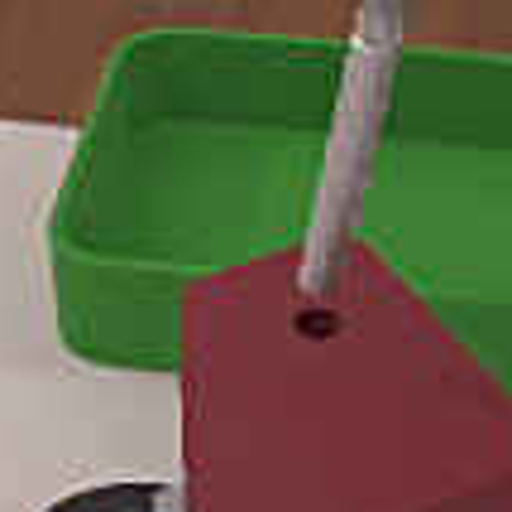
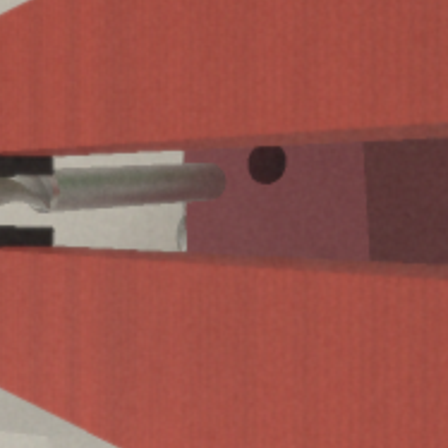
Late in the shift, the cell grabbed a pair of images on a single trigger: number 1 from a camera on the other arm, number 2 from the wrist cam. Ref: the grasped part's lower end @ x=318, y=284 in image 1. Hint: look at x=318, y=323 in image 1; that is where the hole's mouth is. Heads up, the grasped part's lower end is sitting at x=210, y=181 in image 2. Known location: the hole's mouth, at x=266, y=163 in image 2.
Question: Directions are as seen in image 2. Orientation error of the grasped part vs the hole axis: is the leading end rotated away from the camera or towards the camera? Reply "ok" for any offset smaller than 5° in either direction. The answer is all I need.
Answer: away
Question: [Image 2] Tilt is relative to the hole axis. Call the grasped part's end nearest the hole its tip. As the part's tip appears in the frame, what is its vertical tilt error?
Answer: Tip tilted up
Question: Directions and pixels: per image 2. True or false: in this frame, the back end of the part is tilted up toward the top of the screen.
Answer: False
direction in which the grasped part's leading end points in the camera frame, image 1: [-0.10, 0.60, 0.80]
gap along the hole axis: 8 mm
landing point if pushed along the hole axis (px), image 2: x=254, y=186
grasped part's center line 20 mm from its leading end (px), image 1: x=356, y=125
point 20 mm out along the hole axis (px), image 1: x=324, y=165
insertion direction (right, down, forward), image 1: [0.04, 0.65, 0.76]
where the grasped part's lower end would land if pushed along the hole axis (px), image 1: x=315, y=343
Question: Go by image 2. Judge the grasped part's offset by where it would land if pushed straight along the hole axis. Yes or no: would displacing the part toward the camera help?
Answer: Yes
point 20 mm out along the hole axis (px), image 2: x=148, y=147
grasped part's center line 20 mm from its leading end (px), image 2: x=101, y=187
